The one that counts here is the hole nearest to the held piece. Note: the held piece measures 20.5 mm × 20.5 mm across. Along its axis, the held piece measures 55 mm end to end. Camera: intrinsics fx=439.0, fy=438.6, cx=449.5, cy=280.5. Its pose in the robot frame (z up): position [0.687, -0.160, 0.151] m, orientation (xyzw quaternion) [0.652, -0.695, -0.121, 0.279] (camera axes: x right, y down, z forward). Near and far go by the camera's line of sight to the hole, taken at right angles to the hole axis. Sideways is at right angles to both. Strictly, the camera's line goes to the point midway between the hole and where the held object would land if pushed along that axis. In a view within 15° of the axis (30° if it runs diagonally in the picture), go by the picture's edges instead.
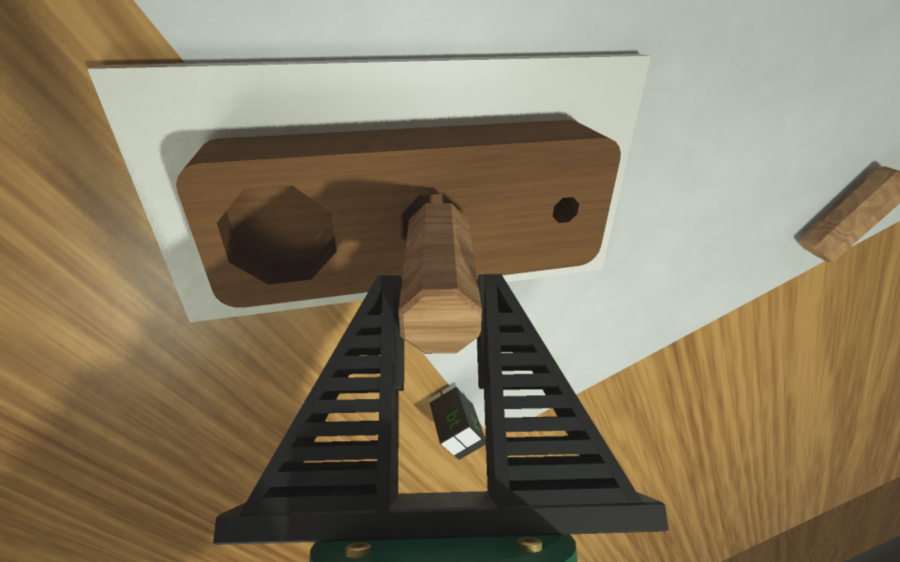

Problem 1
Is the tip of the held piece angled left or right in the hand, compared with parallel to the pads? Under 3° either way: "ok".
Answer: ok
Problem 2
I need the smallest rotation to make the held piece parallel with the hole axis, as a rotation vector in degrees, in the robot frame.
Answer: [12, 0, 0]
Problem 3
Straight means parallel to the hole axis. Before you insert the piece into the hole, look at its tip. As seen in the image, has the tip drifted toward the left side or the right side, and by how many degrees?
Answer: The right side, 11 degrees
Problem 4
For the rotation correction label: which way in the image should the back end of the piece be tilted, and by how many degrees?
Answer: Right, 11°
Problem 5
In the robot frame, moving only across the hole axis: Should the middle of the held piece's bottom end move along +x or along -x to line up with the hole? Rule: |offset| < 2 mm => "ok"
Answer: -x
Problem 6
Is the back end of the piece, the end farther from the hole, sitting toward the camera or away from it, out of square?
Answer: Toward the camera
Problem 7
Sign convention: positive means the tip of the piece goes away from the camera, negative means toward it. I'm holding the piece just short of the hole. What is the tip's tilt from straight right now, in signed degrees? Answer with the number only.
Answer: 5
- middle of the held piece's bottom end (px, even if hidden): [438, 228]
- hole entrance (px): [432, 223]
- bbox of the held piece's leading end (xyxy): [412, 204, 464, 251]
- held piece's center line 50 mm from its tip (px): [440, 314]
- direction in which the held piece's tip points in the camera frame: [-0.03, -0.54, 0.84]
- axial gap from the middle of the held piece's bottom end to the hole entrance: 0.010 m
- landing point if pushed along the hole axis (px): [433, 217]
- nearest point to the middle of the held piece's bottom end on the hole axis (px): [437, 235]
